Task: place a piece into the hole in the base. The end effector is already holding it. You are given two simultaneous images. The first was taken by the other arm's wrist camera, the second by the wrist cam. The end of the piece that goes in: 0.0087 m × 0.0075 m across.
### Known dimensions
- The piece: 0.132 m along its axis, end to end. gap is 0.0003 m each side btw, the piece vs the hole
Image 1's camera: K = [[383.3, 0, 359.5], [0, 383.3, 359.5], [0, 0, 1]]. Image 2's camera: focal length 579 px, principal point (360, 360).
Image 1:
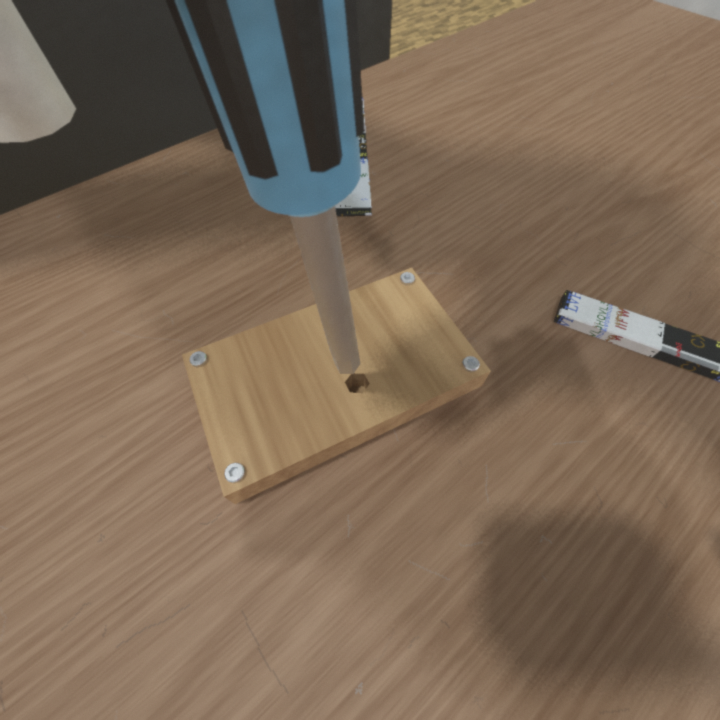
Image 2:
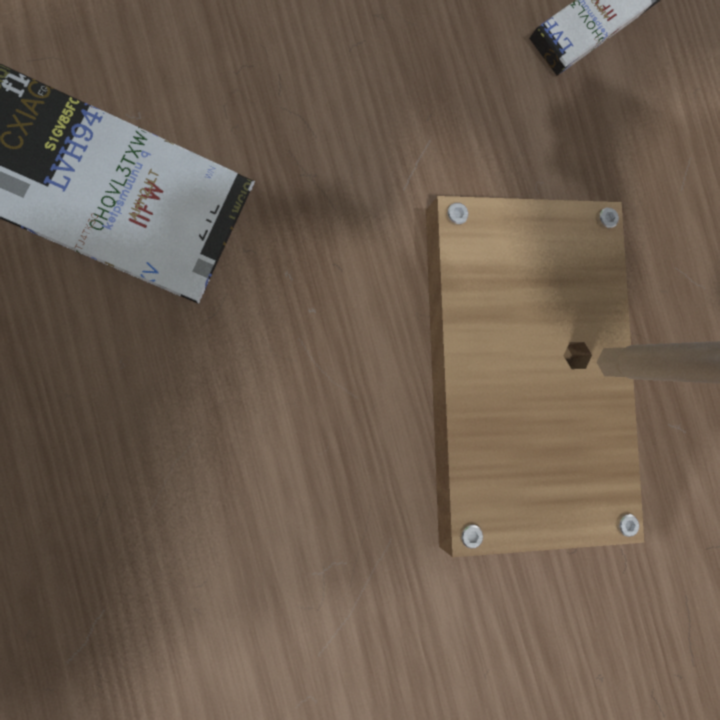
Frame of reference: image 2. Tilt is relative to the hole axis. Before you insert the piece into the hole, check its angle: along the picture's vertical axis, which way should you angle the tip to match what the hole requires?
Down
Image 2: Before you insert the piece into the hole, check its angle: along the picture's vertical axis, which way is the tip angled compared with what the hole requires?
Up
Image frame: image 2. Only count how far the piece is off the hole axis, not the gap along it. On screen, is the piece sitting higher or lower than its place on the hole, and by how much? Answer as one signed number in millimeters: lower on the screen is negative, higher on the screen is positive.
-3 mm
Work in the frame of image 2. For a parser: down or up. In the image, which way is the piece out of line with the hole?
down
